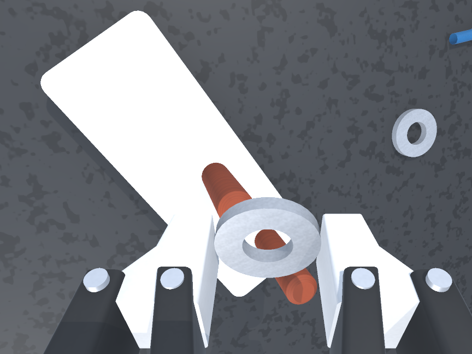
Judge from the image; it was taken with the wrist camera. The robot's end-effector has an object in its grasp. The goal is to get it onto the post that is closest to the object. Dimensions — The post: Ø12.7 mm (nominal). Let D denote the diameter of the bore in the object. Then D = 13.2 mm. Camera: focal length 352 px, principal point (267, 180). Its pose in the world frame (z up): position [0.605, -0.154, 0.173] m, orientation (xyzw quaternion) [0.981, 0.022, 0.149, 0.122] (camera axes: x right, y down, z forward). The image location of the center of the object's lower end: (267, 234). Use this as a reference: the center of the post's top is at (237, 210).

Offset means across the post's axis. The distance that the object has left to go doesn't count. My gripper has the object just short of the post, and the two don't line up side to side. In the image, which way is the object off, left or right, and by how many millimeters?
Right, 3 mm
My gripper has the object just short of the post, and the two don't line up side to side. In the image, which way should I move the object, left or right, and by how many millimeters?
Left, 3 mm
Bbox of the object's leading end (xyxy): [216, 196, 319, 265]
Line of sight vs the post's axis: 23°
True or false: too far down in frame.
False
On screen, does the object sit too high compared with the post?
Yes
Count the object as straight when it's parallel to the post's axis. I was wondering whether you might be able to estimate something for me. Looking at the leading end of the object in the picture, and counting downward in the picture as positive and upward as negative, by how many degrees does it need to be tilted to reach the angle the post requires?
+25°
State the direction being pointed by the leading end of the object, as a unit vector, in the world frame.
[0.22, 0.44, -0.87]
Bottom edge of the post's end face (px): (238, 223)
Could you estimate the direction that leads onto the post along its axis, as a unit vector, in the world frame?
[0.00, 0.00, -1.00]
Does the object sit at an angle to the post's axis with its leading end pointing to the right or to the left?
Right
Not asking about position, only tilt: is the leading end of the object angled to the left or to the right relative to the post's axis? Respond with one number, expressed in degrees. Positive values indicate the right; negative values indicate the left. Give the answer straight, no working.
15
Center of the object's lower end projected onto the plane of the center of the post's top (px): (246, 205)
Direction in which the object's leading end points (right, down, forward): [0.00, -0.64, 0.77]
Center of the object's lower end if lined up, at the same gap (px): (257, 241)
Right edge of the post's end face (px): (250, 209)
